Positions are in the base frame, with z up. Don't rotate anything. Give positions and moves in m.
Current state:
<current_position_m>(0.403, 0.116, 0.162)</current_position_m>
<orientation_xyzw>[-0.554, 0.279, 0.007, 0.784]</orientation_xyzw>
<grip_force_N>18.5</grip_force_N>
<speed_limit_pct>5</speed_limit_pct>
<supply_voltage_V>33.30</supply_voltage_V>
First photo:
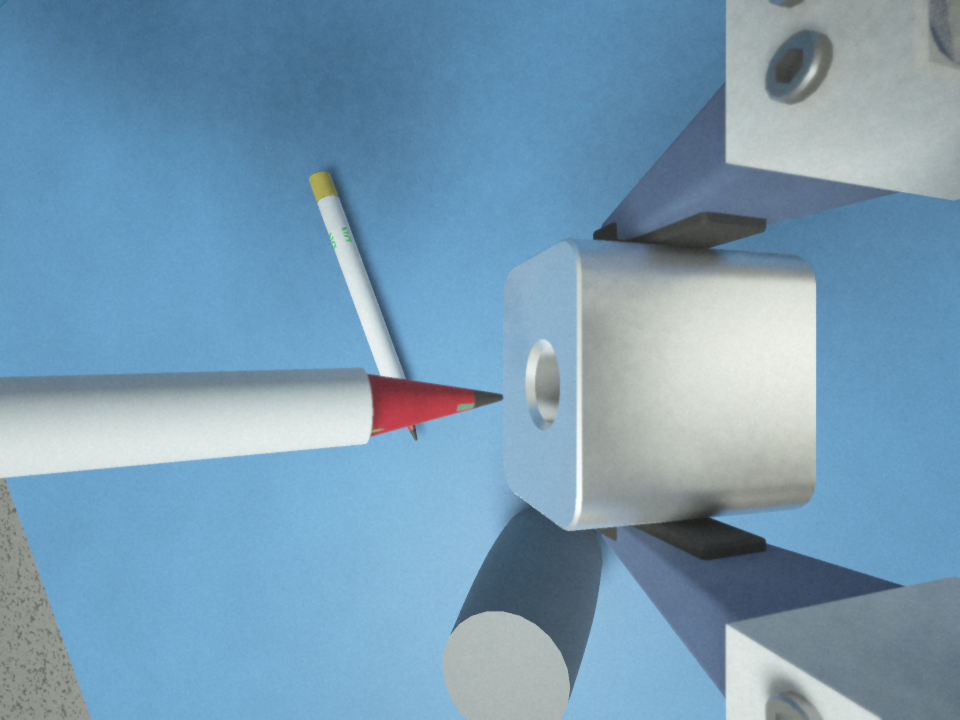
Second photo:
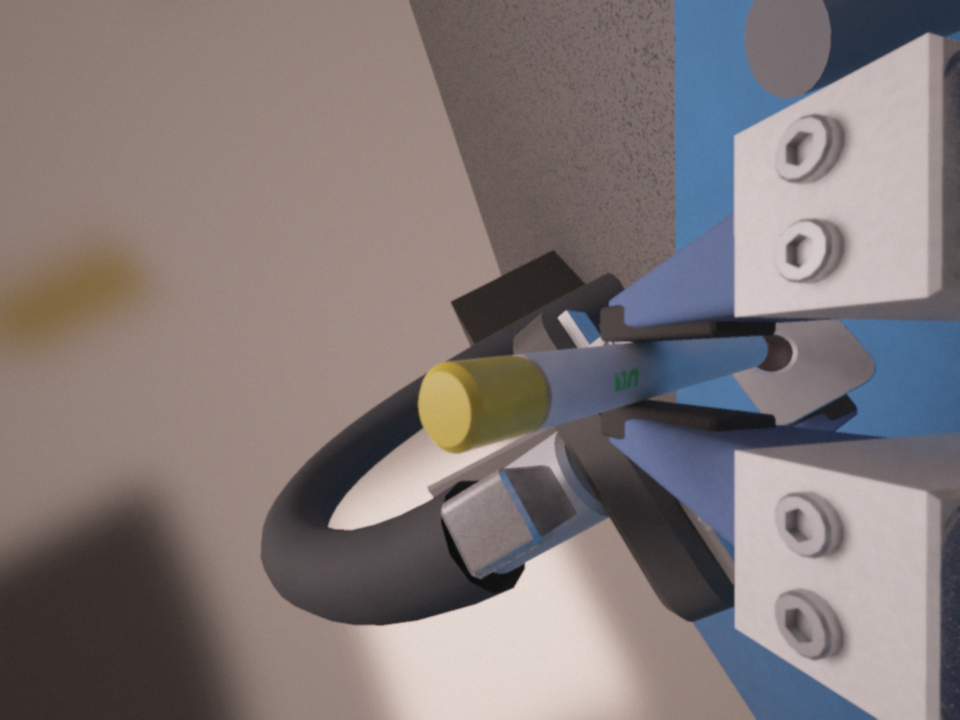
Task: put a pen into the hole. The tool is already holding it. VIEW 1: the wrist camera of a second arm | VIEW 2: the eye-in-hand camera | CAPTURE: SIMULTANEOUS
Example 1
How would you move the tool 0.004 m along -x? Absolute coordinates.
(0.399, 0.116, 0.162)
